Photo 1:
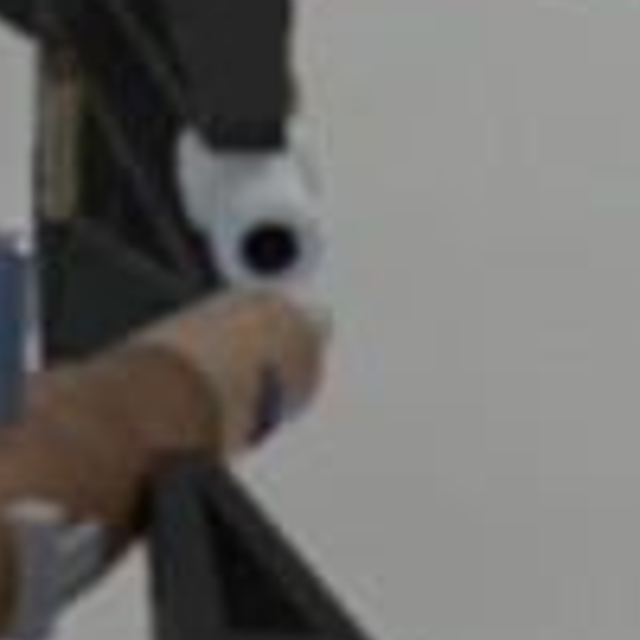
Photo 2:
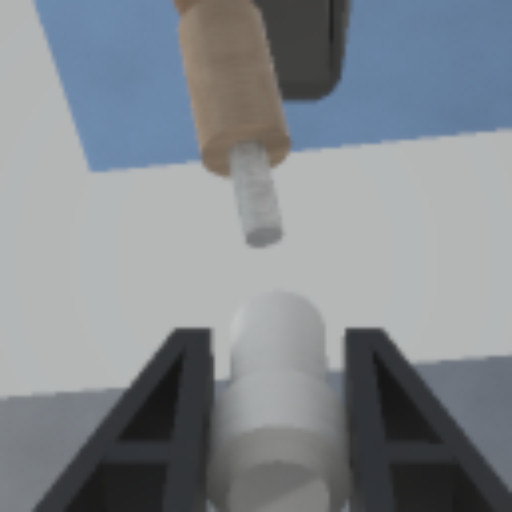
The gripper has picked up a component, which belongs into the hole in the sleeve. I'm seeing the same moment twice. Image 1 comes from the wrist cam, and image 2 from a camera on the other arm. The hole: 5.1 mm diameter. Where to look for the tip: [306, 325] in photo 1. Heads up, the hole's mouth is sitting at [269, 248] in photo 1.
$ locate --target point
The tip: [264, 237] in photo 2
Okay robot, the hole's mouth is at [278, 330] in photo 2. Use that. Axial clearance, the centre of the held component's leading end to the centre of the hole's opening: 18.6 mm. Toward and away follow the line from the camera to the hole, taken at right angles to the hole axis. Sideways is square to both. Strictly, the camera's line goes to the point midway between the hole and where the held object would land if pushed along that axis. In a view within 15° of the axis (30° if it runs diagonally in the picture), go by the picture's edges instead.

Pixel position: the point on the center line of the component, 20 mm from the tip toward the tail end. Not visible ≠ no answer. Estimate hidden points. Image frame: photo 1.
[208, 384]
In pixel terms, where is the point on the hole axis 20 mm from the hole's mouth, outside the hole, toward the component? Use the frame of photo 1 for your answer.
[301, 351]
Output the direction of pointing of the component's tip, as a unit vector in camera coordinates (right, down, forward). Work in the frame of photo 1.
[0.51, -0.20, 0.84]
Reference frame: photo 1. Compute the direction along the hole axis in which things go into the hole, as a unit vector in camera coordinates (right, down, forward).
[0.06, -0.42, 0.90]
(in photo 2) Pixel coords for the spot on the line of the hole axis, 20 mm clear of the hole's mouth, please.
[278, 227]
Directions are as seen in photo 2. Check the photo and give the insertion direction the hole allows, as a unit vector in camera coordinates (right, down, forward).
[-0.02, 0.52, -0.86]
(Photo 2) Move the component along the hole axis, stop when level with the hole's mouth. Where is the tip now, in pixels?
[262, 333]
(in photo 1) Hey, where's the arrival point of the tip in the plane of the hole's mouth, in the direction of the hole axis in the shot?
[276, 231]
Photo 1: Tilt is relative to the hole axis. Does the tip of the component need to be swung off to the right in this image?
No.
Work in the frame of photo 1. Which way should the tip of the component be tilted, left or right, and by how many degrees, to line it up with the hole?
Left, 22 degrees
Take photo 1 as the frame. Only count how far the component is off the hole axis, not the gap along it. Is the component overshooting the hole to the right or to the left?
right
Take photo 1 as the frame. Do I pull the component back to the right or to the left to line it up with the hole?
left
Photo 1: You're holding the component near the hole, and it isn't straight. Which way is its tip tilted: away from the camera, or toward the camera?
away
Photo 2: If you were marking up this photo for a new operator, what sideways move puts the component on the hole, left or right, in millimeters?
Right, 2 mm
